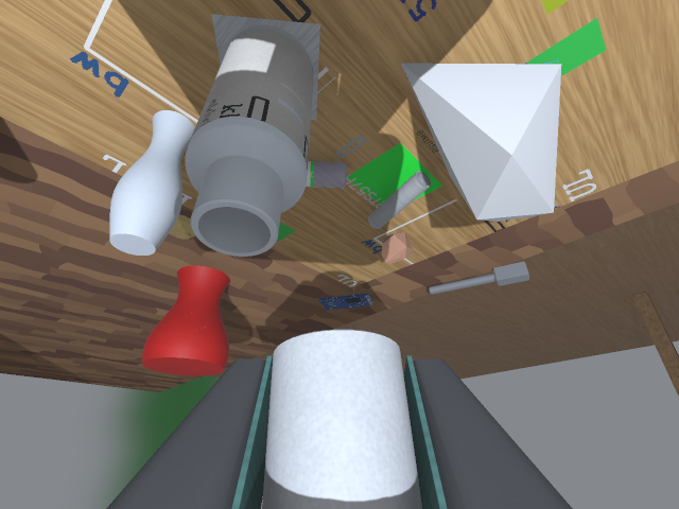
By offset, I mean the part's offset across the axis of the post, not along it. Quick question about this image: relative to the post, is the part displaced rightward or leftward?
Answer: It's displaced rightward.
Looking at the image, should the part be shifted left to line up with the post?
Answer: Yes
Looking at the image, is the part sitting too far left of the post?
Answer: No
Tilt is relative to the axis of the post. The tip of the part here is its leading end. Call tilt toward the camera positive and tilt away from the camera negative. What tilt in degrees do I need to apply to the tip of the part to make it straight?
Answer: -2°
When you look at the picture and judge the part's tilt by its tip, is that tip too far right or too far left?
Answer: The tip is too far left.
